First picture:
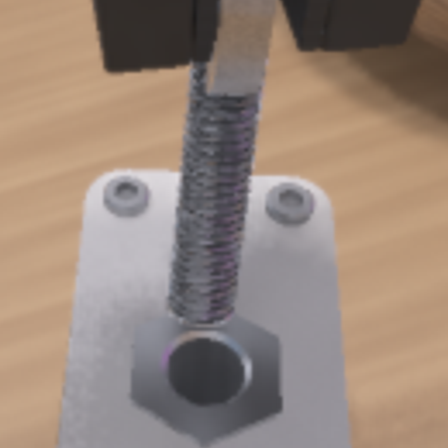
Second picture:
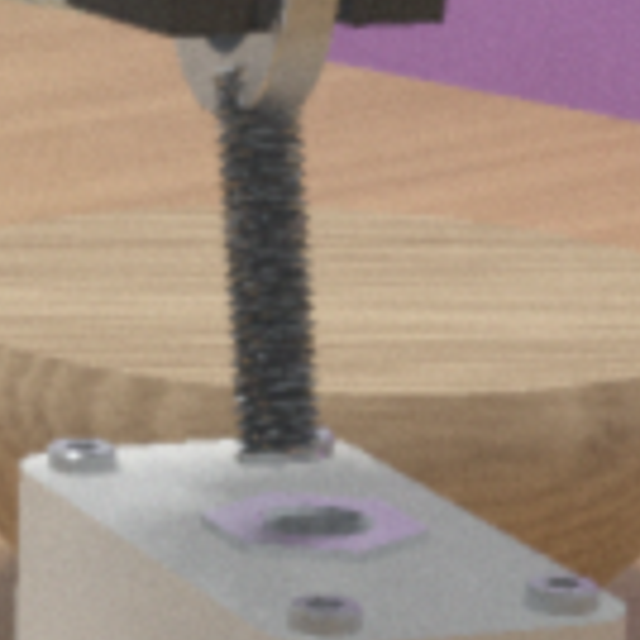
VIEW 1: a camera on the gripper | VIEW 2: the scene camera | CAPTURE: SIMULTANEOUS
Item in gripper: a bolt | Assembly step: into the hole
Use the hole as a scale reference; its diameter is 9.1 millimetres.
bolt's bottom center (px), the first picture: [200, 309]
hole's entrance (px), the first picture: [205, 367]
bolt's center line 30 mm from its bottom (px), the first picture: [226, 78]
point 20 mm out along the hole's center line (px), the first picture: [215, 267]
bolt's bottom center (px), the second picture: [280, 461]
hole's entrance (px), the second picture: [314, 521]
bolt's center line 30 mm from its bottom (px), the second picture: [258, 113]
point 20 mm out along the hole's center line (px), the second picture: [325, 291]
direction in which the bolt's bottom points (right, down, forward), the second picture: [0.06, 1.00, 0.02]
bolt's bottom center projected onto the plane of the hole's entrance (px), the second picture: [278, 505]
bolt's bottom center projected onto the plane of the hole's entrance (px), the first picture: [198, 327]

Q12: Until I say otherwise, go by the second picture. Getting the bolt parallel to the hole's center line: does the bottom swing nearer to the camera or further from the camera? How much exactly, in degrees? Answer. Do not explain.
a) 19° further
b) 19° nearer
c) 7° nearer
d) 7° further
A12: a

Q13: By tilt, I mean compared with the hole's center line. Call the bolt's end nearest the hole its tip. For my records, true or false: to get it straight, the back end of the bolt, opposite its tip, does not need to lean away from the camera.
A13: True

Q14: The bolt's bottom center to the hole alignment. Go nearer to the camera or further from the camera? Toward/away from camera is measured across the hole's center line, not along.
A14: nearer

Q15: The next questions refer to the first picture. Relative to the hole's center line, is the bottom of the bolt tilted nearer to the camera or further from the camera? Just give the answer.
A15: nearer
